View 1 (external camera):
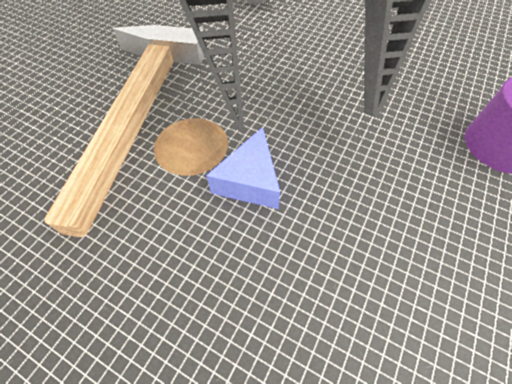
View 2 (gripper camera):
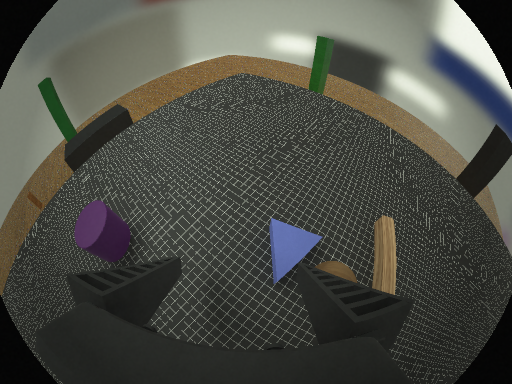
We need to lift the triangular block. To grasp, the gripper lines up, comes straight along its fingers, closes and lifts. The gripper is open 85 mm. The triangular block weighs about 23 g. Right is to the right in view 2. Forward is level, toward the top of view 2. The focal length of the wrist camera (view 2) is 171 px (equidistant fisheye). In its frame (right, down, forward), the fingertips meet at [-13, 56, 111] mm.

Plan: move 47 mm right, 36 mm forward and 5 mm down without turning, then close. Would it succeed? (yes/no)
no
